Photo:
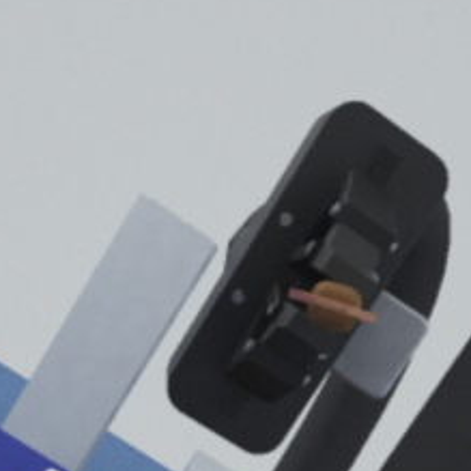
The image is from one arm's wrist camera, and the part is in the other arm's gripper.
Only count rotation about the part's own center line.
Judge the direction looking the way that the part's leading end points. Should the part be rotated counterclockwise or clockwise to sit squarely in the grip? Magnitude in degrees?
15° counterclockwise
